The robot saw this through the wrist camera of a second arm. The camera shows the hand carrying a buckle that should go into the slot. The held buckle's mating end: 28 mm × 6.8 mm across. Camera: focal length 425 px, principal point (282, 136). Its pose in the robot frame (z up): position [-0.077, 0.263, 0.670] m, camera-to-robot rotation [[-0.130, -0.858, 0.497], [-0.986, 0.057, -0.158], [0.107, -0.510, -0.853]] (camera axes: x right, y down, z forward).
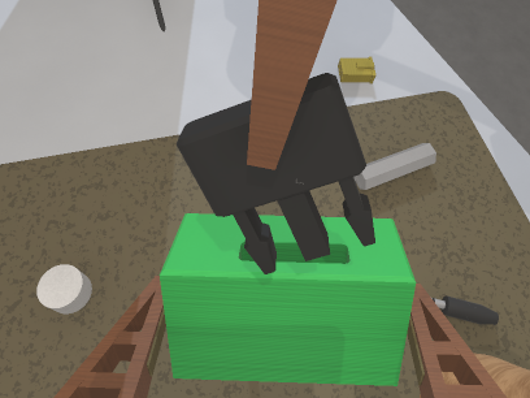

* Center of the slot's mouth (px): (294, 252)
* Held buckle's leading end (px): (317, 248)
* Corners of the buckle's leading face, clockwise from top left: (265, 253), (370, 223), (376, 243), (263, 275)
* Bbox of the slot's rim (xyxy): [237, 241, 350, 263]
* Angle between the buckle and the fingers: 33°
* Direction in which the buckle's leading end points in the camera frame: [0.36, 0.84, 0.40]
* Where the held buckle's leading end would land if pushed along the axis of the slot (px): (315, 297)
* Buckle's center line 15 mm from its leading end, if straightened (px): (321, 189)

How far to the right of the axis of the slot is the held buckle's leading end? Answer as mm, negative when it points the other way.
5.7

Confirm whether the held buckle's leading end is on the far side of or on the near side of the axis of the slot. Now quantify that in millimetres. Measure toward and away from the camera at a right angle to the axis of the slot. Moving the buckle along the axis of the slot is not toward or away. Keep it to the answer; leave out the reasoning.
15.5 mm to the near side

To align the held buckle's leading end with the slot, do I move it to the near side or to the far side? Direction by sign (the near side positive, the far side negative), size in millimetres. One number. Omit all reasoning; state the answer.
-15.5

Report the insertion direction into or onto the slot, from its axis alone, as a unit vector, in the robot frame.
[-0.58, 0.00, -0.81]

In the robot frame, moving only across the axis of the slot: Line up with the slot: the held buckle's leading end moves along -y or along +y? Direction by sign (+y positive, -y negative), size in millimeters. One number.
1.7

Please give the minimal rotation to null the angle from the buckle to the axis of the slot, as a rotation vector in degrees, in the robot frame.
[18, -2, -13]

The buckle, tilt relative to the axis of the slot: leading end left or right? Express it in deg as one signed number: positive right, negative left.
22

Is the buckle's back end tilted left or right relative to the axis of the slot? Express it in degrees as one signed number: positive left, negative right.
22

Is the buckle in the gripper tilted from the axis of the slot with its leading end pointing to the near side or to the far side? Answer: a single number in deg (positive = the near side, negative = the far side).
-3

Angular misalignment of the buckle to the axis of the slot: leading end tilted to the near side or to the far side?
Far side
